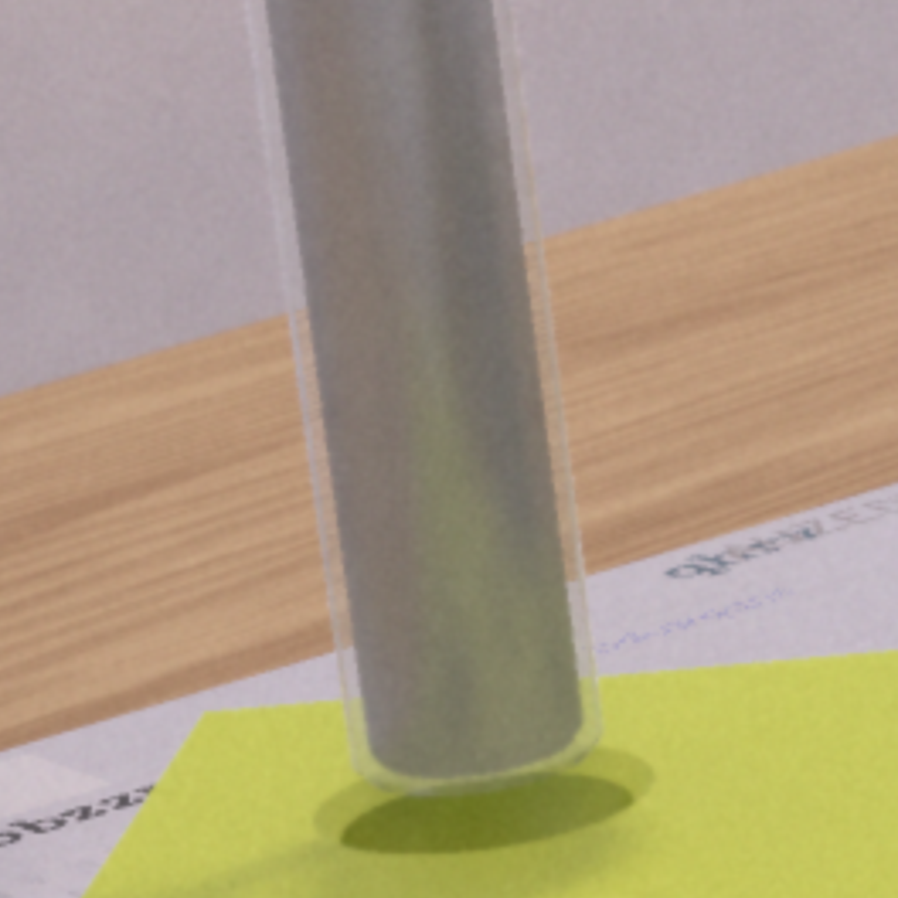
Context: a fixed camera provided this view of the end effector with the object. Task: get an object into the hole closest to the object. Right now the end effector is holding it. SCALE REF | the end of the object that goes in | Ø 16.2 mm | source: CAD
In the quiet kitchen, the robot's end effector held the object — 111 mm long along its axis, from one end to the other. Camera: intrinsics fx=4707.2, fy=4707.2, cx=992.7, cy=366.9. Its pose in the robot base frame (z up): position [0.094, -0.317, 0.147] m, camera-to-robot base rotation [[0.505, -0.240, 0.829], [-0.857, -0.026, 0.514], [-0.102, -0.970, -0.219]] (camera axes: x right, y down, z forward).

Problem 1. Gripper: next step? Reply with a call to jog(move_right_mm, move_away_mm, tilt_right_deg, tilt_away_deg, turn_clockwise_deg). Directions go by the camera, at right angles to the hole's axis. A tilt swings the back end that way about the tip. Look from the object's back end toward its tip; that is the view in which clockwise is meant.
jog(0.0, 0.0, 0, 0, 0)
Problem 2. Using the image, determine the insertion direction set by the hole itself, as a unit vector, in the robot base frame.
[0.00, 0.00, -1.00]
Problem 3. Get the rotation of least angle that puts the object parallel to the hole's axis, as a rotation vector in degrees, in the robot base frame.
[0, 0, 0]
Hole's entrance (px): [484, 797]
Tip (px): [479, 759]
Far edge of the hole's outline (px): [479, 755]
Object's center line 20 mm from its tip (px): [439, 457]
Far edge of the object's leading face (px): [475, 728]
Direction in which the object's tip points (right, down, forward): [0.10, 0.97, 0.22]
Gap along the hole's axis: 3 mm
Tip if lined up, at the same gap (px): [479, 759]
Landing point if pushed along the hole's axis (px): [484, 797]
